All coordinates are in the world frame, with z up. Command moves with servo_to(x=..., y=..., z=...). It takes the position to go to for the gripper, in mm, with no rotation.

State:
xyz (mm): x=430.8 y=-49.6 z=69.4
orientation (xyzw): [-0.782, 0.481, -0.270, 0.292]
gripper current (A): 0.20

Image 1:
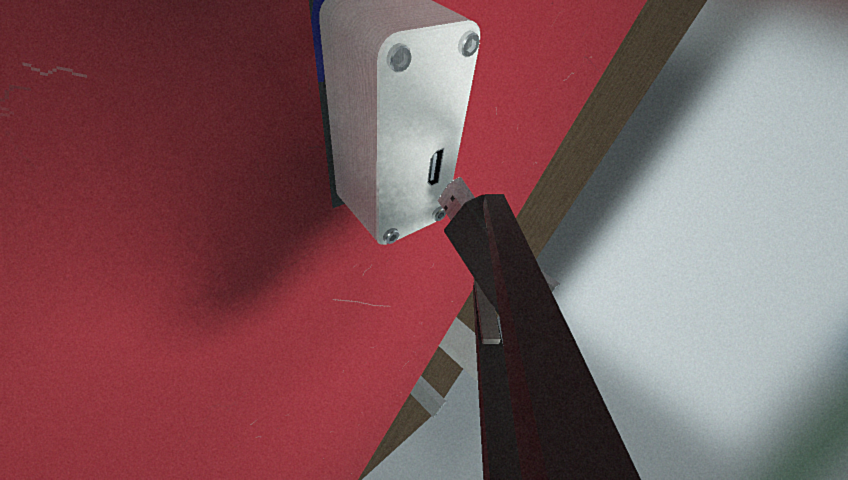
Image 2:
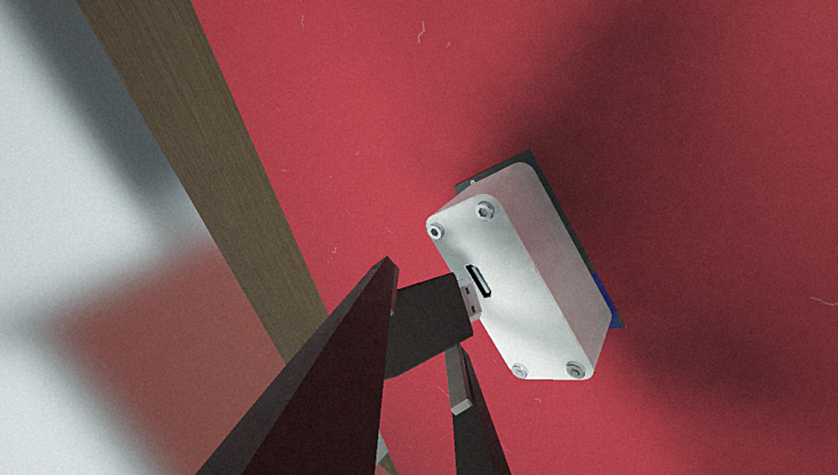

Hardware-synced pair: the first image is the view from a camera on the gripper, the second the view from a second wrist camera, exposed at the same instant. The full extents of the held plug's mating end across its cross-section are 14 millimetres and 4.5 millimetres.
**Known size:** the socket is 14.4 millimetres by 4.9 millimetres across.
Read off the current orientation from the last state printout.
[-0.782, 0.481, -0.270, 0.292]
